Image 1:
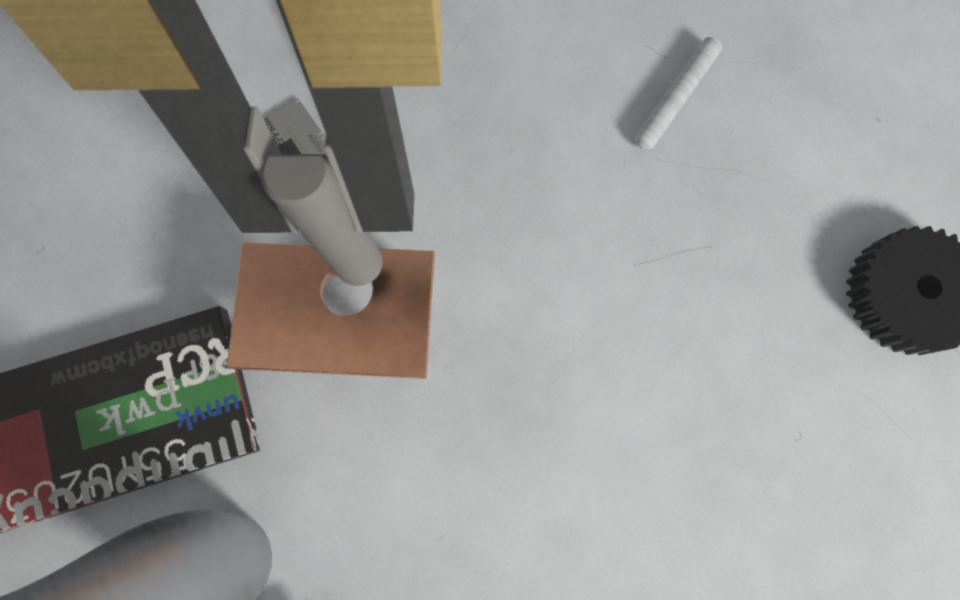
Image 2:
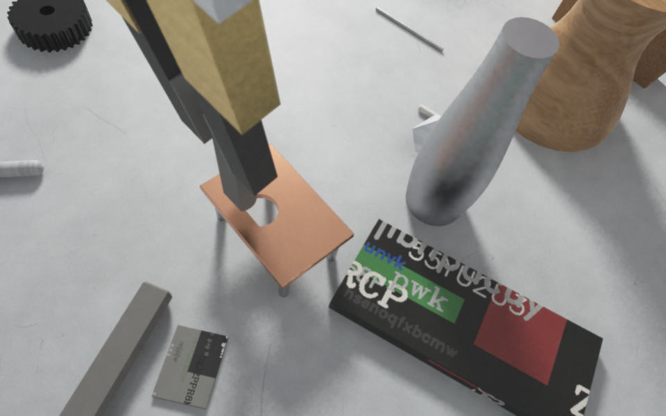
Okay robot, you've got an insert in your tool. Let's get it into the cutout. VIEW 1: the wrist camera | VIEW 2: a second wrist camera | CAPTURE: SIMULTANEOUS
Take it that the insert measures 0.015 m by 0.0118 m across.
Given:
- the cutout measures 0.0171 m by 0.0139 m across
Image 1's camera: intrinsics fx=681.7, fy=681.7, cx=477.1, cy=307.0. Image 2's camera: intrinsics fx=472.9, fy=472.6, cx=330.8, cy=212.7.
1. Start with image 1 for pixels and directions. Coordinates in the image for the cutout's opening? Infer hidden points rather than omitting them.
(346, 290)

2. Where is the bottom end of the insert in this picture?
(359, 263)

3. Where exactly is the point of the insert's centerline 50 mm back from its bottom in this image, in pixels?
(318, 205)

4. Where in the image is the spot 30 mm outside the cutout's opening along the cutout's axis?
(323, 266)

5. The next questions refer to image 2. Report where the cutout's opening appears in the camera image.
(260, 209)

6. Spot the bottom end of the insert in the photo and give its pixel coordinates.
(240, 197)

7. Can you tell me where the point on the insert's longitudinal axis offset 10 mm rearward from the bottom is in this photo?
(238, 186)

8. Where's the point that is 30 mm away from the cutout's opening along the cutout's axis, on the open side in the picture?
(258, 174)

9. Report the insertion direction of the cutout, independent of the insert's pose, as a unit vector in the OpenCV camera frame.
[-0.11, 0.47, 0.87]

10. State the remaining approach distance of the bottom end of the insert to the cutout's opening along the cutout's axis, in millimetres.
10.2 mm

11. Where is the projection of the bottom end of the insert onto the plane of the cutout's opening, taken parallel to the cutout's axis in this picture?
(241, 208)

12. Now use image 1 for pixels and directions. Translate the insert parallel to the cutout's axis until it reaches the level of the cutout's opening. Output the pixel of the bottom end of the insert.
(365, 271)

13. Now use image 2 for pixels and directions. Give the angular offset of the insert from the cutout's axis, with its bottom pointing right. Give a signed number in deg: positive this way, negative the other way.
0.7

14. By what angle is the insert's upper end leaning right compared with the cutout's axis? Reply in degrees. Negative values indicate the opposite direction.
-0.7

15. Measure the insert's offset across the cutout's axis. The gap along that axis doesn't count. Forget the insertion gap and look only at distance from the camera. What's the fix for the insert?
Move it toward the camera.

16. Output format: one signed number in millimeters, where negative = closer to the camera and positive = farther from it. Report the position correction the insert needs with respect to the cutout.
-1.4

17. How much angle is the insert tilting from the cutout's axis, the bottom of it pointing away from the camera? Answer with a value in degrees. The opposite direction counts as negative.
0.7

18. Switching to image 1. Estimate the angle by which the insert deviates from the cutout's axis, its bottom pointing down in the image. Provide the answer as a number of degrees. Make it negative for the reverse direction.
0.9

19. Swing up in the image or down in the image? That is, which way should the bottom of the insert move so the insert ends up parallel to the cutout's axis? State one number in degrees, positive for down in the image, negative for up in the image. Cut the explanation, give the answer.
-0.9
